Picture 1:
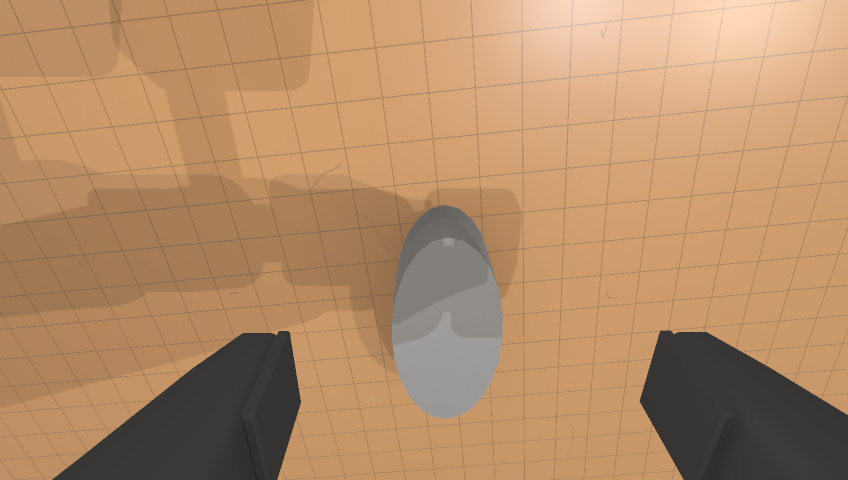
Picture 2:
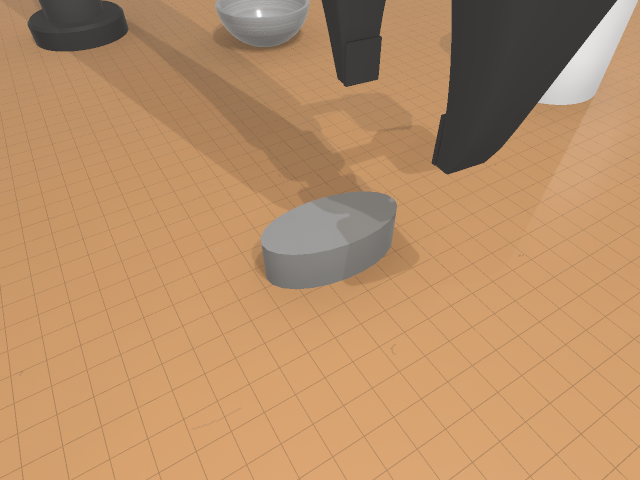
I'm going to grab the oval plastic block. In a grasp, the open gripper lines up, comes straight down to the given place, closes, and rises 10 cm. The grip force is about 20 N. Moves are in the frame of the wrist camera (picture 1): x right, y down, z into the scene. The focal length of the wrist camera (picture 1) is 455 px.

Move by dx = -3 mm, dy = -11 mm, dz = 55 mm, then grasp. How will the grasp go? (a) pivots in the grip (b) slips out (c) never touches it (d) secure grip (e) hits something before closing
d

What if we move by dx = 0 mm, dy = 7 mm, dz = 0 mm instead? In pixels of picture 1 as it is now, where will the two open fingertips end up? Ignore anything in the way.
(296, 403) and (648, 401)

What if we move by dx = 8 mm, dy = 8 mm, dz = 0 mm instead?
(340, 410) and (691, 409)
